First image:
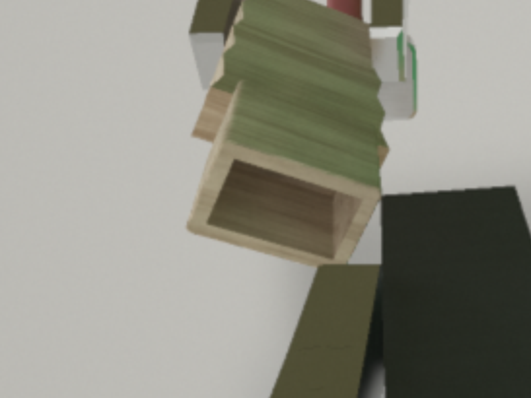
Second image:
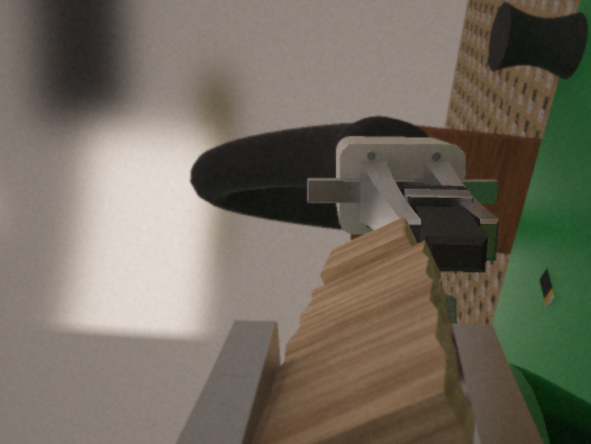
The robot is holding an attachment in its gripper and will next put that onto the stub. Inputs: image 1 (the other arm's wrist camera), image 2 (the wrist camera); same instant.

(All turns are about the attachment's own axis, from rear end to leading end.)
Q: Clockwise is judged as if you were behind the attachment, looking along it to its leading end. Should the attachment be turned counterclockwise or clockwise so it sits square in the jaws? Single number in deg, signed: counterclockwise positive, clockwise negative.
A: -27
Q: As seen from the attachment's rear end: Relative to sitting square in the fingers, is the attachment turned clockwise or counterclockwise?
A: Counterclockwise
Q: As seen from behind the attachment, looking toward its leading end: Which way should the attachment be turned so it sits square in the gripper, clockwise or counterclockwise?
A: Clockwise
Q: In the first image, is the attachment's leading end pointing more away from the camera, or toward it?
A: Toward
